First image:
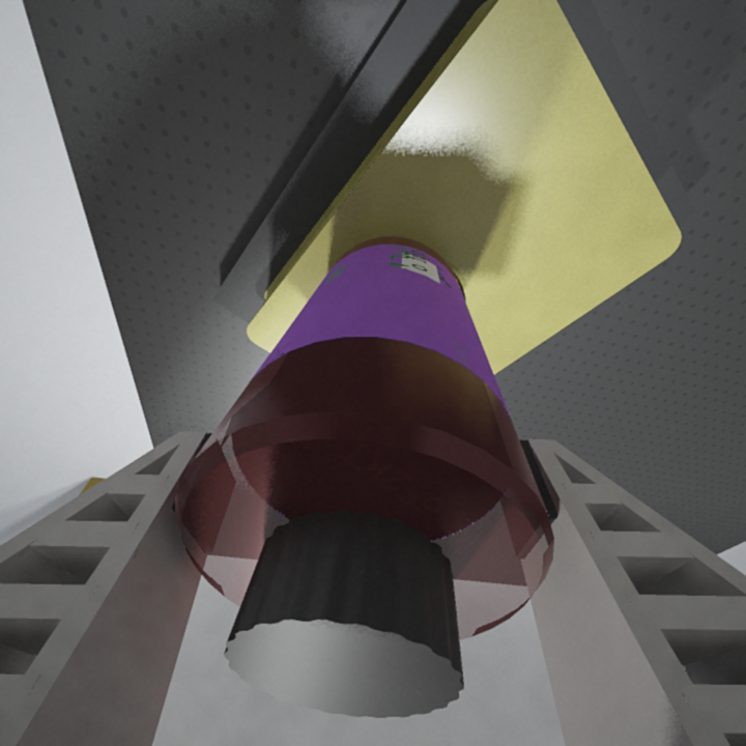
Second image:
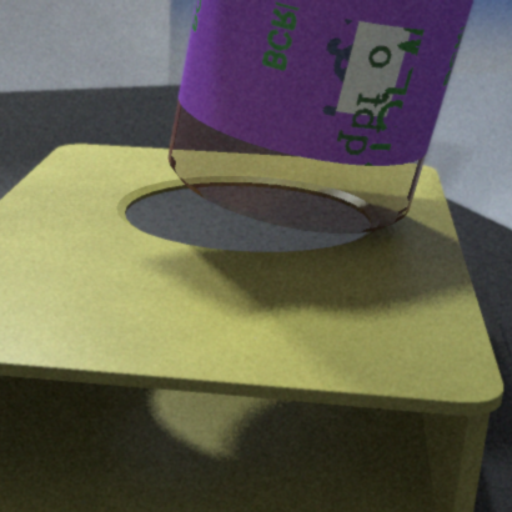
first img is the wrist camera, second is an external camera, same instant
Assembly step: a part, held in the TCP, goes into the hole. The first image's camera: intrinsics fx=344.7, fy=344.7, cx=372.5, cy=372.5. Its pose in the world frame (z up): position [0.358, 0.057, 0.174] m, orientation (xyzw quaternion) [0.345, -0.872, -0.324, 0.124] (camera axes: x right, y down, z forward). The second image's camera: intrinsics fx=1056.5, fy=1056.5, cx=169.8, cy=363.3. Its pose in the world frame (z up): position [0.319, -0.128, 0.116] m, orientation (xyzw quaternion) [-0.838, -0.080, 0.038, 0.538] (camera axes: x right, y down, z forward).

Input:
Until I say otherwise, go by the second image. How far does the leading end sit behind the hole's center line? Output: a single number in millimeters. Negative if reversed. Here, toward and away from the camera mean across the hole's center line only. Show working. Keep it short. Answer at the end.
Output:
The second image: leading end at (286, 186), hole at (247, 209)
The first image: leading end at (390, 308), hole at (400, 316)
Let g be the gap along the axis, d the offset away from the second image's camera, and s the offset to the right in the second image
s ≈ 8.4 mm
In the second image it looks 5.5 mm out along the axis: 0.96 g + 0.28 d - 0.01 s = 5.5
In the first image it looks -3.4 mm across the axis (right is positive): -0.72 d - 0.69 s = -3.4
Solving: g = 6.8 mm, d = -3.3 mm
So: -3.3
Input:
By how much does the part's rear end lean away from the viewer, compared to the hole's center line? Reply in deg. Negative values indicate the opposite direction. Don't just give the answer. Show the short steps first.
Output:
If it were straight, the part would be seen about 75° from end-on
It's seen about 72° from end-on
Its rear end leans 75 - 72 = 3° toward the viewer, so its leading end points away from the viewer
So: -3
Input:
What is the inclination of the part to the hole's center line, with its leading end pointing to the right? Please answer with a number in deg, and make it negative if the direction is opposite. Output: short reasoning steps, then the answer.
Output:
Leading end at (286, 186)
30 mm back along its center line: (319, 51)
If it were straight, that would be at (296, 47)
The difference has a component of 23.0 px to the right
At about 4.8 px/mm, that's 23.0 / 4.8 = 4.8 mm
Its rear end leans asin(4.8 / 30) = 9° that way, so its leading end points to the left
So: -9
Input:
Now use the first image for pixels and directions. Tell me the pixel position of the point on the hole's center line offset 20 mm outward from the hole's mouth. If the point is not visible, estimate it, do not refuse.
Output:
(402, 344)
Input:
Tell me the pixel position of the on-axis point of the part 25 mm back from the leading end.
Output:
(386, 335)
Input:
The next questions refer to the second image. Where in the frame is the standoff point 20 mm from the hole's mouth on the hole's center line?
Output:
(252, 121)
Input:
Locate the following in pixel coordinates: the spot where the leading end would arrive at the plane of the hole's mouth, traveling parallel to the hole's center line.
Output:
(284, 215)
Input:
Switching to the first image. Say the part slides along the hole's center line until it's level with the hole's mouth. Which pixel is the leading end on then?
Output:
(389, 299)
